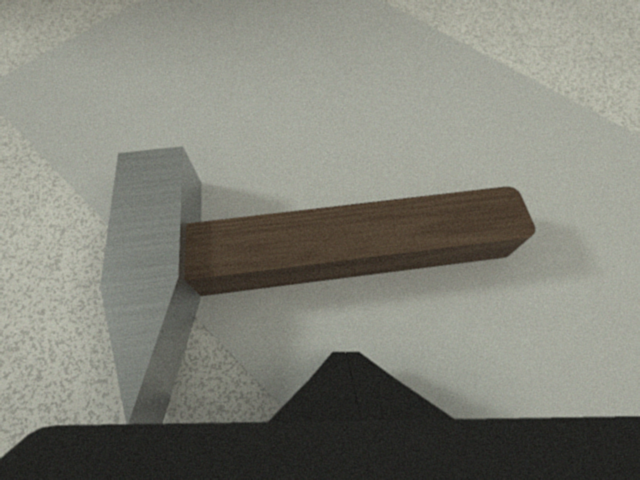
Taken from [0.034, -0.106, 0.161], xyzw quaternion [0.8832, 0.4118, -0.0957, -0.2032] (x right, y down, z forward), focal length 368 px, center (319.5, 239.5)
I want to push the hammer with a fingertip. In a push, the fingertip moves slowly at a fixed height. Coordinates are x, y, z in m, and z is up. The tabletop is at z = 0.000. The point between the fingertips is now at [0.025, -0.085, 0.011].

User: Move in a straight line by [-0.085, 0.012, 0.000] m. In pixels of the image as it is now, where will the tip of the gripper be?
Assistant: [245, 202]

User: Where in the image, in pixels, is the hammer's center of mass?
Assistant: [174, 252]

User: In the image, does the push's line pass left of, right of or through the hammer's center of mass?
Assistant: Right of it

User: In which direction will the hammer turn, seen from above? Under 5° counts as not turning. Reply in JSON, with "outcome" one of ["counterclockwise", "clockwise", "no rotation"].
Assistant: {"outcome": "counterclockwise"}

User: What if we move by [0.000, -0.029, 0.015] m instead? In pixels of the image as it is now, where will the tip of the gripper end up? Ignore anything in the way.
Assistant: [282, 413]

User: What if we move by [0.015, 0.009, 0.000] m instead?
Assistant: [388, 376]

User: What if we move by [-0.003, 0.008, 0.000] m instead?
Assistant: [356, 341]
